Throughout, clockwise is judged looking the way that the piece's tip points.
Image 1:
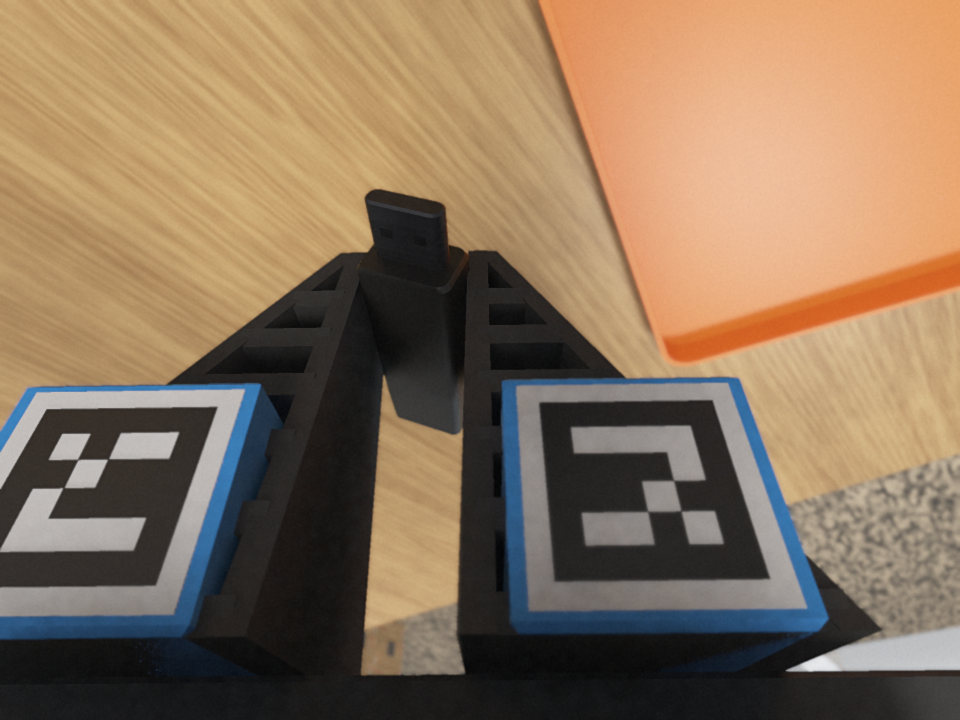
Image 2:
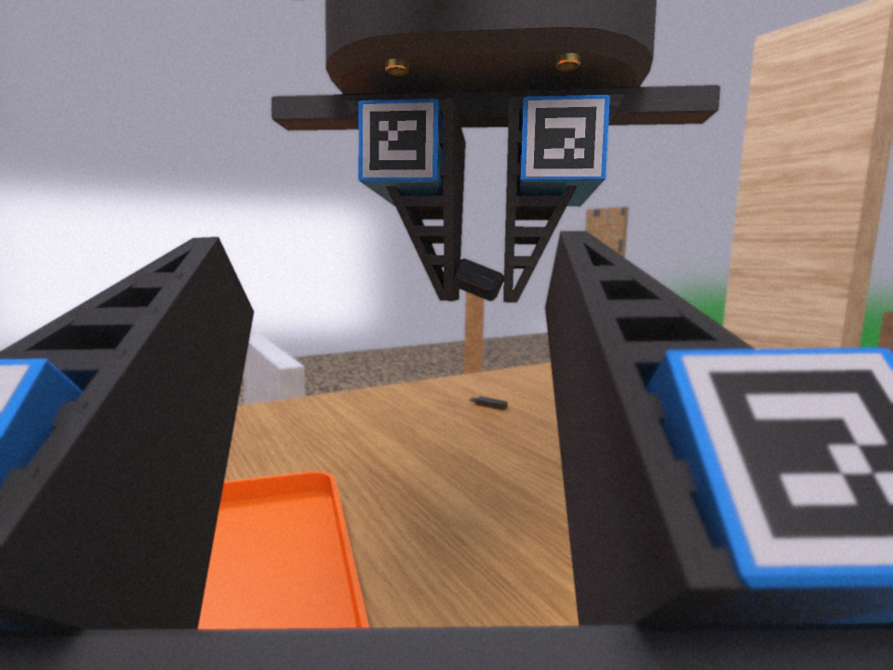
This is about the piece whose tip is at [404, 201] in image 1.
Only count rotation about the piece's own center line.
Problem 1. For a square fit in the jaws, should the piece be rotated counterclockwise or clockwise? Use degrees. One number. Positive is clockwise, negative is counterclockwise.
21

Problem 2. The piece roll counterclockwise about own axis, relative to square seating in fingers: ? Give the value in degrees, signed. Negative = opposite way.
21
